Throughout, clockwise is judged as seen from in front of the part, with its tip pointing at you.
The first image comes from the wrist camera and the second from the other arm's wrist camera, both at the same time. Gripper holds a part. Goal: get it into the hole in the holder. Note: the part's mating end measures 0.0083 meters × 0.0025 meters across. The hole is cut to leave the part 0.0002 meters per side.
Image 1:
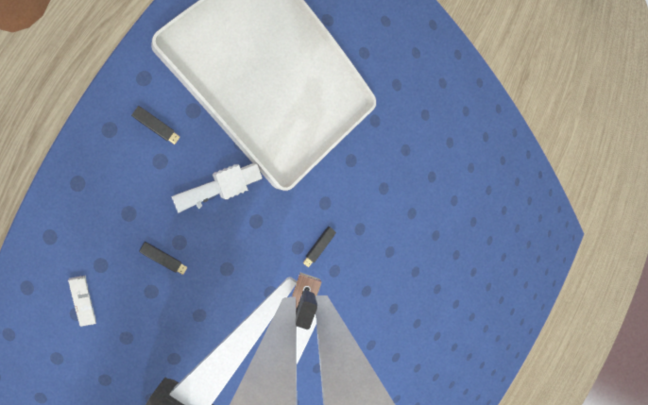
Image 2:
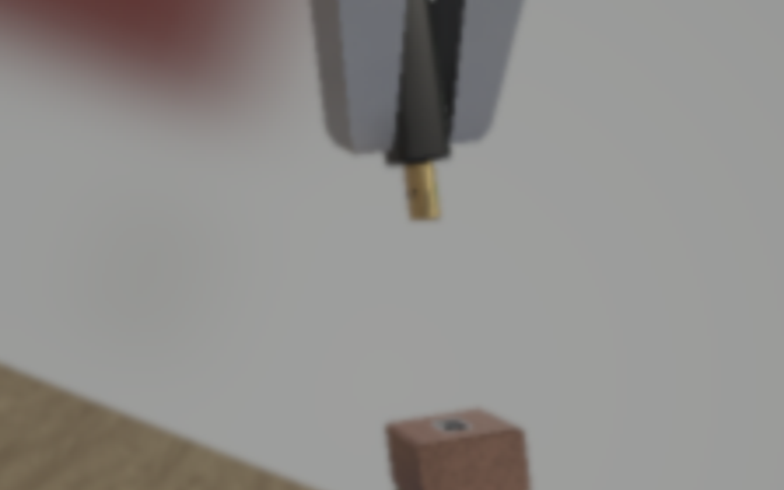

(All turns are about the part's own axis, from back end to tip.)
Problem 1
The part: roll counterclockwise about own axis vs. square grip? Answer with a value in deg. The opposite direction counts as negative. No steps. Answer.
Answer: 22.1

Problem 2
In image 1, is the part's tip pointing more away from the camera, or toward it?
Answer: Away
